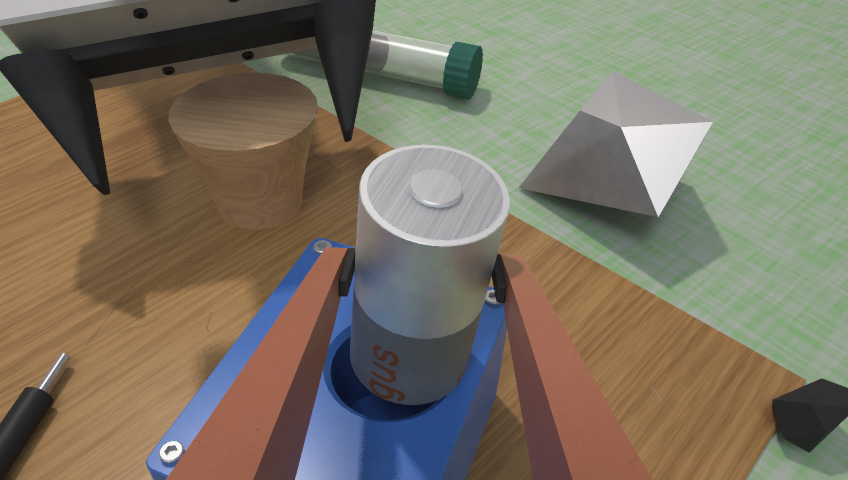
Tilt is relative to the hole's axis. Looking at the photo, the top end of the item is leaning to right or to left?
right

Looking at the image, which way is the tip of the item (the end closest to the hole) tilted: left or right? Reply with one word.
left

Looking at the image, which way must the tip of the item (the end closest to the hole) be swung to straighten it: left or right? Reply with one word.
right

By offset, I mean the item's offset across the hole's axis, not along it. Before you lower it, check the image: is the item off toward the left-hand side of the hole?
No

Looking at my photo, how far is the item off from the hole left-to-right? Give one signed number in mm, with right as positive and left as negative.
+5.2 mm

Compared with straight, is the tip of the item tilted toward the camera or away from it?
The tip is tilted 3° away from the camera.

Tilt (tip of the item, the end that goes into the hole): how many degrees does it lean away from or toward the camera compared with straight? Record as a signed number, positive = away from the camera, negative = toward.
3°

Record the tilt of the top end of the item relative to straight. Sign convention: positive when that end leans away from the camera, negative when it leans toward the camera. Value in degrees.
-3°

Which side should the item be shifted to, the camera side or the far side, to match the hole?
The camera side, 1.5 mm.

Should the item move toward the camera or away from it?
toward

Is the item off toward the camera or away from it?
away
